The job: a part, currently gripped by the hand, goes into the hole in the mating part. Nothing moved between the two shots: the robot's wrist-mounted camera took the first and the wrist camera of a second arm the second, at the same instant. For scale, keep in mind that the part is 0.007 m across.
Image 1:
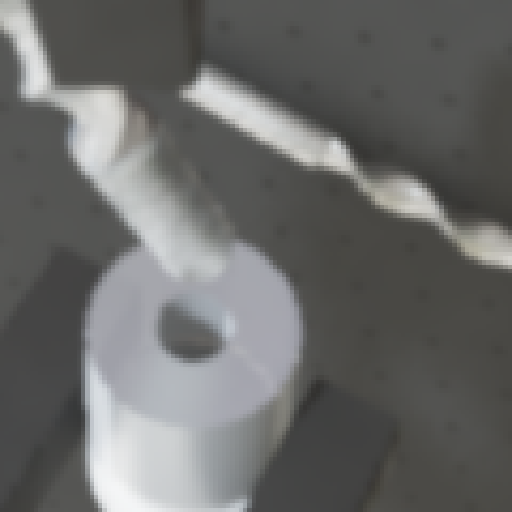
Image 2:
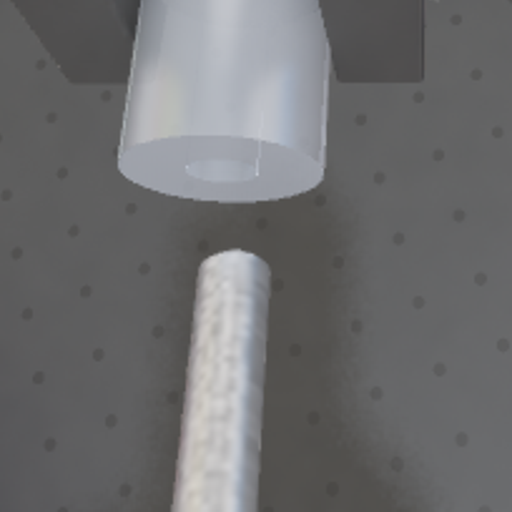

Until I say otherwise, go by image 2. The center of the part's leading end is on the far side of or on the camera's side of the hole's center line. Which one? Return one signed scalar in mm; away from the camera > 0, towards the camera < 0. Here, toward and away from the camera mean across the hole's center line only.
3

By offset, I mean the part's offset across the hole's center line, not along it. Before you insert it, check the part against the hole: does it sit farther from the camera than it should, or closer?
Farther

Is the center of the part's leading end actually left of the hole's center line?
No

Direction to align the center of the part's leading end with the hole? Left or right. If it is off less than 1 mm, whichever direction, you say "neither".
Left

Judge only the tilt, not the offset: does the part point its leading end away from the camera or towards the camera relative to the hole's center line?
Away

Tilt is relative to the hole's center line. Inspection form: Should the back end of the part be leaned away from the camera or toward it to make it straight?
The back end should be leaned 20° away from the camera.
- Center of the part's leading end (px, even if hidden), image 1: [199, 246]
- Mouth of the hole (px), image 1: [193, 327]
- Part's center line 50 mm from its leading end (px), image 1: [60, 63]
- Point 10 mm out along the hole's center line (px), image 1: [196, 274]
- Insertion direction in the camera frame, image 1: [-0.07, 0.68, 0.73]
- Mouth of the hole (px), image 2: [222, 170]
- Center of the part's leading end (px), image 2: [235, 266]
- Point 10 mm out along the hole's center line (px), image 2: [212, 271]
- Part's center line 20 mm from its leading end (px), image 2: [218, 466]
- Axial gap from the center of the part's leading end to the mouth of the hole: 9 mm
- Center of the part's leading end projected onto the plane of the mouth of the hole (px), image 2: [242, 181]
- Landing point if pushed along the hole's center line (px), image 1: [197, 293]

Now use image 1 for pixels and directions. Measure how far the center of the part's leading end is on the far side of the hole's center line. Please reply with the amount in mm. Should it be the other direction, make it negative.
4
